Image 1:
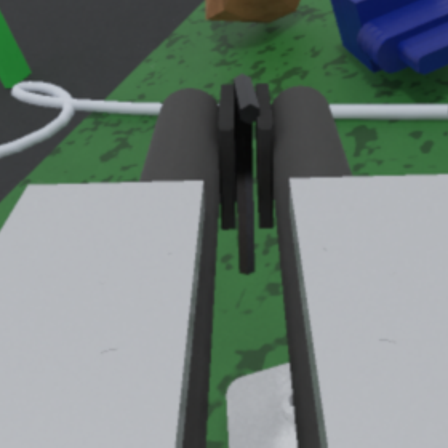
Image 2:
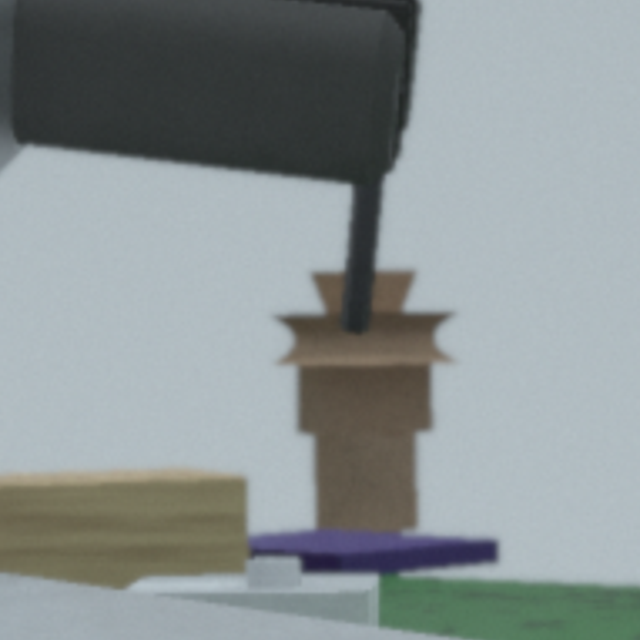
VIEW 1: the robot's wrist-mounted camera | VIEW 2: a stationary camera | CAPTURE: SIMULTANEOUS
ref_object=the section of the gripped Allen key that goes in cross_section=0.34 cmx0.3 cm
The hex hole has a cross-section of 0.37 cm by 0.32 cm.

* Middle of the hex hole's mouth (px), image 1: (296, 399)
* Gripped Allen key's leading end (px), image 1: (246, 270)
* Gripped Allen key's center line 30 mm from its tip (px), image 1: (243, 123)
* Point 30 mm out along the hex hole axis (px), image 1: (250, 287)
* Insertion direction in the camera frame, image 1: [0.28, 0.85, 0.44]
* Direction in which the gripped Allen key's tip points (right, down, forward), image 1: [0.01, 0.95, 0.31]
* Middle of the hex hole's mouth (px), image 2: (273, 560)
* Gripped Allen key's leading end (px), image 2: (354, 330)
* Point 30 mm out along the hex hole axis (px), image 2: (268, 291)
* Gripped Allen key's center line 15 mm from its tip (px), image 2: (367, 197)
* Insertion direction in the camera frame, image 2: [0.02, 0.98, 0.21]
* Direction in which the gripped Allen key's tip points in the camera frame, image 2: [-0.09, 0.86, 0.49]
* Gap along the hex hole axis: 25.5 mm
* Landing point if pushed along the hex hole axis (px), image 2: (357, 558)
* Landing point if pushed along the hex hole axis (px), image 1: (284, 361)
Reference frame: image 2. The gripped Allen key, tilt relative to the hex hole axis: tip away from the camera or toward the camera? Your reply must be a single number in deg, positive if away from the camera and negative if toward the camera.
+17.6
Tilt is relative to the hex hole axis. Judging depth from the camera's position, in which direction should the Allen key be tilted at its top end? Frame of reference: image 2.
Away from the camera's position
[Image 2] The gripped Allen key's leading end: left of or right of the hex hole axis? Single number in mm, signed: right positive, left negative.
+9.6
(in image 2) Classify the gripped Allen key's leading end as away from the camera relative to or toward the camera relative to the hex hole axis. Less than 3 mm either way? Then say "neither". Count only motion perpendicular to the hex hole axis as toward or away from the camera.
neither
